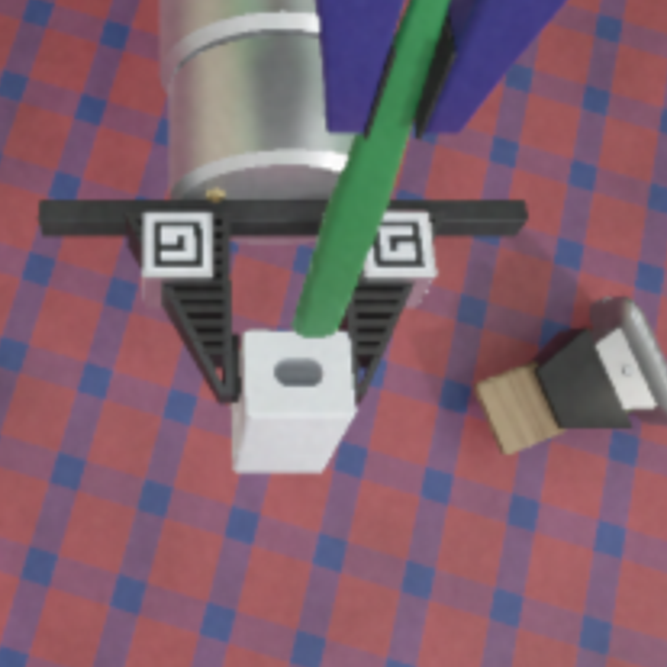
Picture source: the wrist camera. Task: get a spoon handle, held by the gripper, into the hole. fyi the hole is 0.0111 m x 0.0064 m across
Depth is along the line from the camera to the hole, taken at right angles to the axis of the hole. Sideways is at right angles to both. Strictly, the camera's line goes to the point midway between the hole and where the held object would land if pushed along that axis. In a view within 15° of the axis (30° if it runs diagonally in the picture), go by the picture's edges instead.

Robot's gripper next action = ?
It's lined up and straight, so guide it straight in.

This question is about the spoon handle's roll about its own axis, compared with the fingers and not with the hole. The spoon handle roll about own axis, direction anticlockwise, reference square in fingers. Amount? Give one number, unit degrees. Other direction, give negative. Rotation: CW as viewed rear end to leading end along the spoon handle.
0

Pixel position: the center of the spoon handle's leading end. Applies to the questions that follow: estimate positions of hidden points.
(312, 332)

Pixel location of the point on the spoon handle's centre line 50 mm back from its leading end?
(348, 229)

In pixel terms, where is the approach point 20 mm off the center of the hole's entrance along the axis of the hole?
(308, 343)

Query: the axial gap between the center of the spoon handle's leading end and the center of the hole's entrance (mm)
27.1 mm

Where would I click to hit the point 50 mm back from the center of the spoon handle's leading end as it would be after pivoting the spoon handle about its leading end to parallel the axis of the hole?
(348, 229)

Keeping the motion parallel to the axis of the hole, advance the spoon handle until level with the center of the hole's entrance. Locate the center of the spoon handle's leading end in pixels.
(298, 372)
